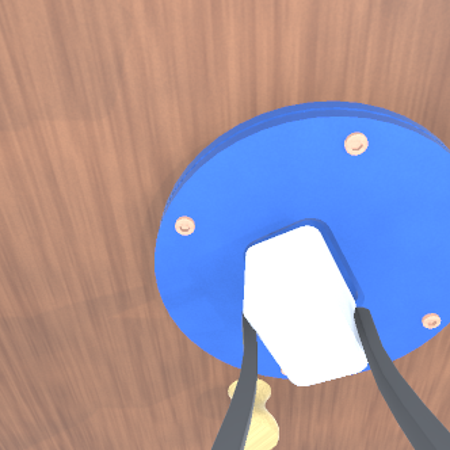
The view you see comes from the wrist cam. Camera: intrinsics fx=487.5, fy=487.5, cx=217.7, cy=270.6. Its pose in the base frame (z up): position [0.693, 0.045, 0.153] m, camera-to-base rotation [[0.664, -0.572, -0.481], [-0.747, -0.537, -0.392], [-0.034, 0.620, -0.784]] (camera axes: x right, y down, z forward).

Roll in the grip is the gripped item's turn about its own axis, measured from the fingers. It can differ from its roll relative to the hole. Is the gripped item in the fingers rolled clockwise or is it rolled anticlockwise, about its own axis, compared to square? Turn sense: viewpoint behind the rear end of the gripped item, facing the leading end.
Anticlockwise

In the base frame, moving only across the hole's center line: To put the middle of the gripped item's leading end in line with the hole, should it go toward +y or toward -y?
-y

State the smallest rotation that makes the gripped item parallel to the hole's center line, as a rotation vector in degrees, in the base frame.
[1, 3, 0]

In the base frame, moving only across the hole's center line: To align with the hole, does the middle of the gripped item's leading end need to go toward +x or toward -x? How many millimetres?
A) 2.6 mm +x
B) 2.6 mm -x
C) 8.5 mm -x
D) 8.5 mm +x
B

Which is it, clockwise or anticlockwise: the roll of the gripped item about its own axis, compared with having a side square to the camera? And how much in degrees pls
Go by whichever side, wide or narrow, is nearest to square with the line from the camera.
19 deg anticlockwise

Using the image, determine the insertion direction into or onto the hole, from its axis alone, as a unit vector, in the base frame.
[0.00, 0.00, -1.00]

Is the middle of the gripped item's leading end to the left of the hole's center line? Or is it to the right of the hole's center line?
Left

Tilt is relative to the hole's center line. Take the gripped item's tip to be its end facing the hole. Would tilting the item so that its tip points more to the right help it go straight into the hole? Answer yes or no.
no

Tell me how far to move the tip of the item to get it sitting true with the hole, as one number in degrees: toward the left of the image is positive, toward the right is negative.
2°

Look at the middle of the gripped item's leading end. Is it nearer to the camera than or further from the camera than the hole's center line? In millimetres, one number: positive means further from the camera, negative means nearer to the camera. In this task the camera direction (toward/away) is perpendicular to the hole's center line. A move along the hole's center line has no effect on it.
-6.4

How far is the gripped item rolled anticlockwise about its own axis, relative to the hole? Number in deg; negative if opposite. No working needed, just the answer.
-1

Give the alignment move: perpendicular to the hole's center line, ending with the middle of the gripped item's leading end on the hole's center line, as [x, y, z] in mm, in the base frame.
[-2.6, -6.0, 0.0]
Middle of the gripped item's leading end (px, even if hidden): (302, 279)
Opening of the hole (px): (305, 278)
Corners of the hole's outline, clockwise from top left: (243, 250), (317, 217), (363, 304), (295, 329)
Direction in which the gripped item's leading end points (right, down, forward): [0.07, -0.64, 0.77]

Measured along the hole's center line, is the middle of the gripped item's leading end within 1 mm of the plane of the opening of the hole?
No
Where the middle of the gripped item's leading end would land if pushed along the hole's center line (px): (299, 265)
